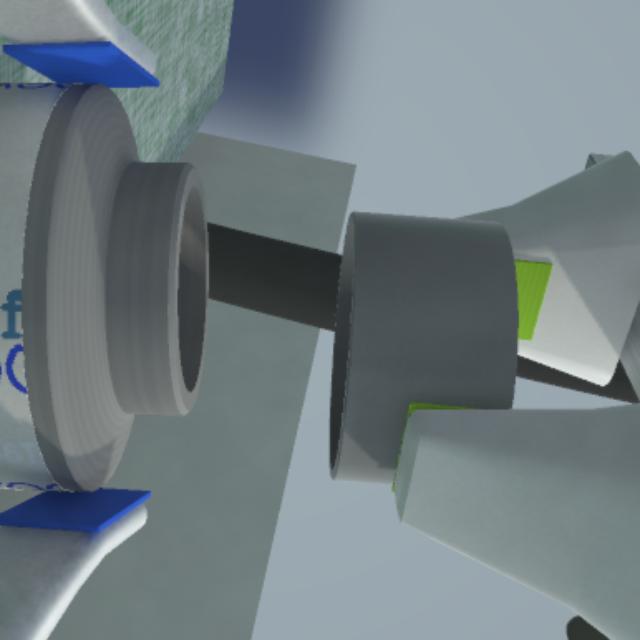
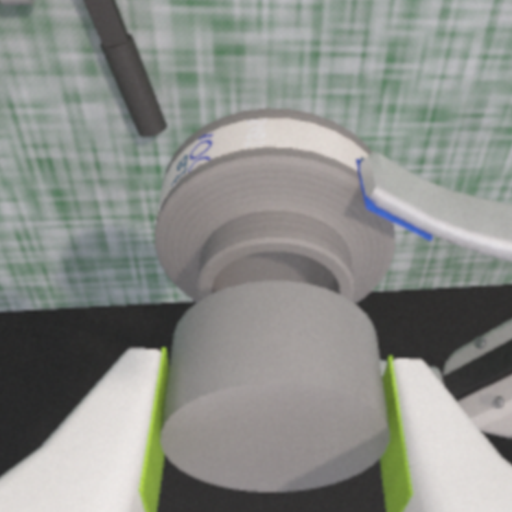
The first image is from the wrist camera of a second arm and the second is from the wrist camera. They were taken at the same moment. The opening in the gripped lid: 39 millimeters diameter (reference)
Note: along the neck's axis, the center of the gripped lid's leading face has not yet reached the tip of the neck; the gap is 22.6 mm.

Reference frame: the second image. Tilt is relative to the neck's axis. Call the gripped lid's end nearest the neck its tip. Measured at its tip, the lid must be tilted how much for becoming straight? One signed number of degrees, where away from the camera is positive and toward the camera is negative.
-4°

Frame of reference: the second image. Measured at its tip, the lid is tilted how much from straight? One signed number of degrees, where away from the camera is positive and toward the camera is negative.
+4°

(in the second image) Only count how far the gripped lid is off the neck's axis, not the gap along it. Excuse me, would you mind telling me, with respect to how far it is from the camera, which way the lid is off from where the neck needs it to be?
Too near the camera

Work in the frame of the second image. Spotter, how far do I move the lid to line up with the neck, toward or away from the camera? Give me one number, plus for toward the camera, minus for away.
-10.1 mm
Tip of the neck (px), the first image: (193, 289)
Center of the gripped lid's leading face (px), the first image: (340, 344)
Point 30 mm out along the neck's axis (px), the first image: (391, 292)
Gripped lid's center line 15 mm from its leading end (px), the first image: (436, 352)
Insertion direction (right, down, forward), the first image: [-1.00, -0.02, 0.08]
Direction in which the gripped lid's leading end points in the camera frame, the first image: [-1.00, -0.08, 0.04]
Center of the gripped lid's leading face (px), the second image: (276, 349)
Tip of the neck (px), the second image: (276, 295)
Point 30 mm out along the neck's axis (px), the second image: (276, 403)
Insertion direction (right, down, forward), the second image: [-0.03, -0.83, 0.55]
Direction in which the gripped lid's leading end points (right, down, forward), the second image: [-0.04, -0.79, 0.61]
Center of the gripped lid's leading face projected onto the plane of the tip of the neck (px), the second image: (276, 267)
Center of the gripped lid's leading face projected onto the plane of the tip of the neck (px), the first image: (197, 340)
